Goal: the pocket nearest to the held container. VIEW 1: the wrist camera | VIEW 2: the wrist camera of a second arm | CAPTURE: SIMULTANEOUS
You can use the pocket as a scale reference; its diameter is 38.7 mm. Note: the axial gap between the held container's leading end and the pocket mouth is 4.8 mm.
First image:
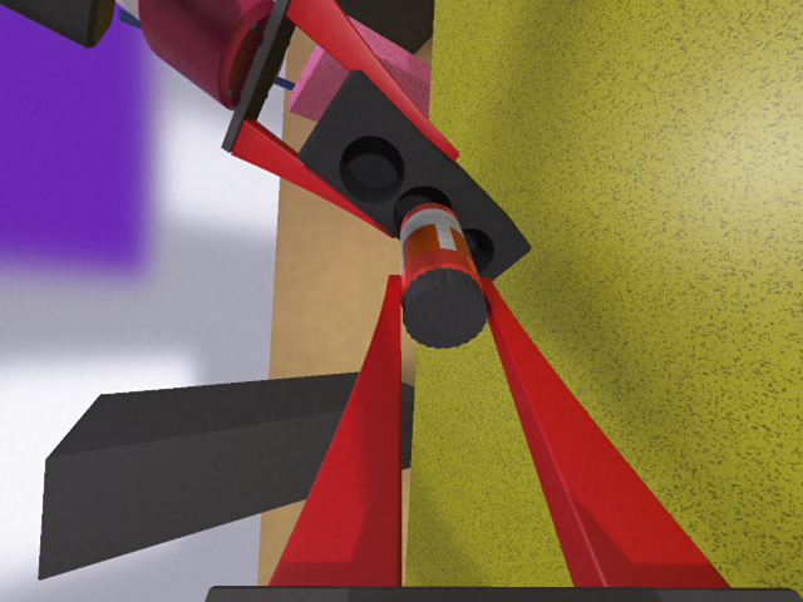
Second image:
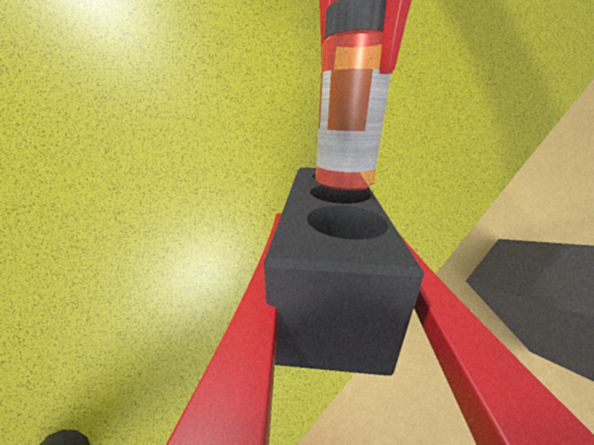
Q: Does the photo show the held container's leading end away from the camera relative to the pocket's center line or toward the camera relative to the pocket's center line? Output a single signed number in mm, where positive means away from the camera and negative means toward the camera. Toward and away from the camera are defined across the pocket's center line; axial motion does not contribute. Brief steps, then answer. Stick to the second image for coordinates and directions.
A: The second image: leading end at x=343, y=182, pocket at x=339, y=193
The first image: leading end at x=429, y=230, pocket at x=422, y=216
Let g be the gap along the axis, d the offset away from the second image's camera, and s the offset to the right in the second image
s ≈ 1.9 mm
In the second image it looks 7.2 mm out along the axis: 0.95 g + 0.31 d = 7.2
In the first image it looks 9.5 mm out along the axis: 0.37 g + 0.79 d + 0.49 s = 9.5
Solving: g = 4.8 mm, d = 8.6 mm
So: 8.6
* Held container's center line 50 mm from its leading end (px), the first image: x=436, y=270
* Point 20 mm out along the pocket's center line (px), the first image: x=424, y=229
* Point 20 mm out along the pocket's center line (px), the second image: x=342, y=161
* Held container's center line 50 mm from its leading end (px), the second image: x=352, y=97
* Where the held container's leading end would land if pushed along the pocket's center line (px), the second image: x=343, y=189
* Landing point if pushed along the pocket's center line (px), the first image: x=428, y=227
